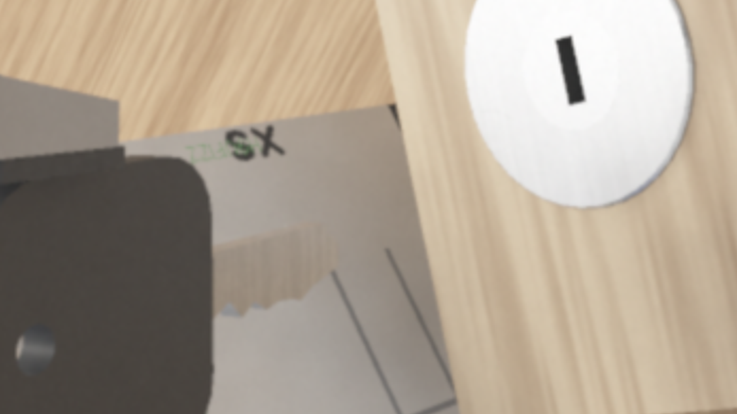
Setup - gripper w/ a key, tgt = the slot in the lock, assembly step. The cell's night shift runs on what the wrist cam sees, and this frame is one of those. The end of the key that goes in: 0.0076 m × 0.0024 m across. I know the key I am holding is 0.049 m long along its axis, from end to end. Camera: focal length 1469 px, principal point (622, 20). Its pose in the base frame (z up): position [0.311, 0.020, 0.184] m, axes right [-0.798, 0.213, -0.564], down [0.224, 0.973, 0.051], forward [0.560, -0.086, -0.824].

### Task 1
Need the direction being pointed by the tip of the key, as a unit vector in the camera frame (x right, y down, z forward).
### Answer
[0.38, -0.03, 0.92]

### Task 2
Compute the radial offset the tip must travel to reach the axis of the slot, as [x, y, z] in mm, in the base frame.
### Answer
[-18.7, -14.2, 0.0]

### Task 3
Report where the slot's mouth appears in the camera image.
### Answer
(570, 70)

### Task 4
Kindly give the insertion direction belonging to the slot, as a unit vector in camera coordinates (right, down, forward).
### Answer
[0.56, -0.05, 0.82]

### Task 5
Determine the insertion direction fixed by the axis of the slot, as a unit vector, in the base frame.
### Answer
[0.00, 0.00, -1.00]

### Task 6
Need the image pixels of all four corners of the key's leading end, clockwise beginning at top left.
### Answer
(320, 242), (339, 243), (339, 265), (320, 263)

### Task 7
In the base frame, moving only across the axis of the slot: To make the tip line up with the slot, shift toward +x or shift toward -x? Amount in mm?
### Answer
-x, 18.7 mm

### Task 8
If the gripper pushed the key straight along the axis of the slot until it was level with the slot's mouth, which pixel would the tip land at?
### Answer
(473, 217)

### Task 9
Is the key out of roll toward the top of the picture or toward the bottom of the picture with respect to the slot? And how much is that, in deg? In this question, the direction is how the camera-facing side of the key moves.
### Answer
Down, 14°

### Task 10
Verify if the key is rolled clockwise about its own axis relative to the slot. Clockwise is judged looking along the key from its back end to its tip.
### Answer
Yes

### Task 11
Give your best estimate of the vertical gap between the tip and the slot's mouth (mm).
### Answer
23.7 mm

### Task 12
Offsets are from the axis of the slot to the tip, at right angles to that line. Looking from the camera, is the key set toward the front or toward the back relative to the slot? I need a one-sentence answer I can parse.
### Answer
It is set toward the back.

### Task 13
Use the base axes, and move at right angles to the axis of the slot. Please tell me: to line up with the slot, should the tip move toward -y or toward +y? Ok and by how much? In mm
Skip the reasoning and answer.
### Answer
-y, 14.2 mm

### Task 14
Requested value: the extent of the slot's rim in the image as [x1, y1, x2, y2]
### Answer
[553, 33, 587, 106]

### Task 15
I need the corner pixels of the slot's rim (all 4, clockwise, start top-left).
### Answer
(553, 38), (572, 33), (587, 102), (568, 106)

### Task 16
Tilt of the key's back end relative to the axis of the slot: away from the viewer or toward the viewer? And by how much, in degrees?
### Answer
Toward, 12°

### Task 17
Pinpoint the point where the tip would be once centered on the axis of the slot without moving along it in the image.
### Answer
(430, 88)
